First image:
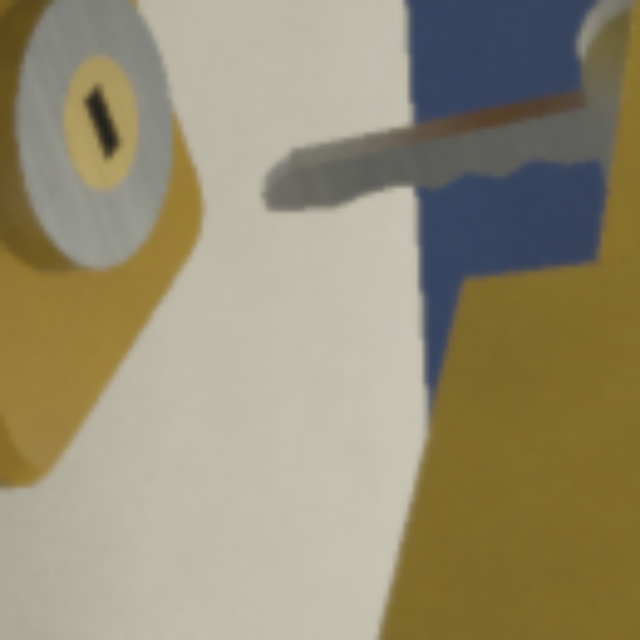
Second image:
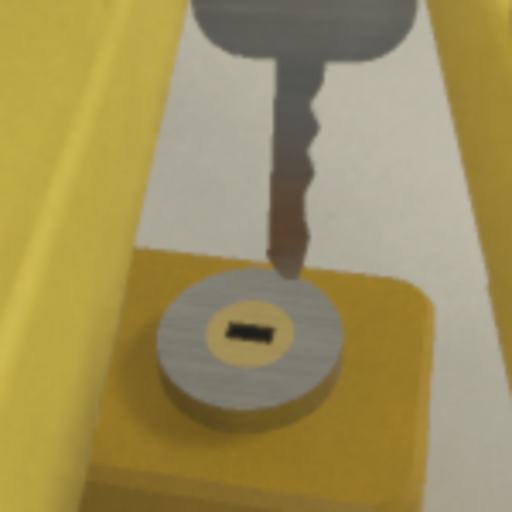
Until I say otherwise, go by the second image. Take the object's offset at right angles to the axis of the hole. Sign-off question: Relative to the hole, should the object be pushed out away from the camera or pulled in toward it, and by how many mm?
Out away from the camera, 6 mm
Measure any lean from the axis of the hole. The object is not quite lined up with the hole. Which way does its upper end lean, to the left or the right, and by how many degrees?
To the right, 3°
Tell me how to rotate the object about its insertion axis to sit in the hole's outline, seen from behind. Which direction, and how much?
Clockwise, 10 degrees
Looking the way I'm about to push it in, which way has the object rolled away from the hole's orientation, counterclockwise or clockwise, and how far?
Counterclockwise, 10°.
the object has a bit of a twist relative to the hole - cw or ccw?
ccw
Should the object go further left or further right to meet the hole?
left
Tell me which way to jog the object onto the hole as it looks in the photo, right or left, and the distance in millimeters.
Left, 6 millimeters
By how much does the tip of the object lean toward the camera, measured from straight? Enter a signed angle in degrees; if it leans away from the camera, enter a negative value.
10°
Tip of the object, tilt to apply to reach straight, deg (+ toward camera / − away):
-10°
